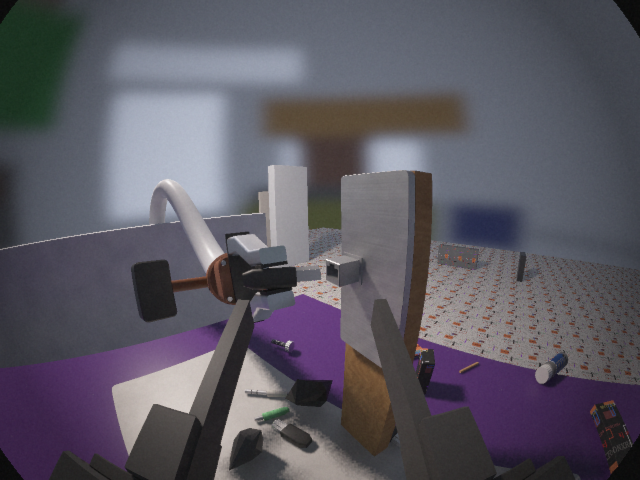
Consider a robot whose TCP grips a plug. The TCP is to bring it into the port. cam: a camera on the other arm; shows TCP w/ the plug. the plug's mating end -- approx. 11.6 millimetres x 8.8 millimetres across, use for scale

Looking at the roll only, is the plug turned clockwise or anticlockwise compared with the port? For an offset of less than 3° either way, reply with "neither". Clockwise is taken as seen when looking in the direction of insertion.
anticlockwise
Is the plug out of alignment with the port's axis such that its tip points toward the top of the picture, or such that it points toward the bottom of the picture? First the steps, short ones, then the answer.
Tip at (318, 274)
30 mm back along its center line: (270, 278)
If it were straight, that would be at (273, 283)
The difference has a component of 6.3 px toward the top of the picture
At about 1.71 px/mm, that's 6.3 / 1.71 = 3.7 mm
Its back end leans asin(3.7 / 30) = 7° that way, so its tip points toward the bottom of the picture
Final answer: down
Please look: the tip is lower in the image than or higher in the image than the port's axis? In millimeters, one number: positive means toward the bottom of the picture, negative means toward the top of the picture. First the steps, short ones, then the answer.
Tip at (318, 274), port at (332, 272)
Gap along the axis ≈ 9.0 mm
Pushed straight in, it lands at (330, 271)
Its miss has a component of 1.4 px toward the top of the picture
Scale that way ≈ 1.56 px/mm
Offset = 1.4 / 1.56 = 0.9 mm
Final answer: -0.9
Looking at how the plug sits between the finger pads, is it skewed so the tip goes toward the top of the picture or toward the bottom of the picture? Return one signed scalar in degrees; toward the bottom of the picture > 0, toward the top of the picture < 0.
+6
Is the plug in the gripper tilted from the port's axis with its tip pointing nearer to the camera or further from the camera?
nearer
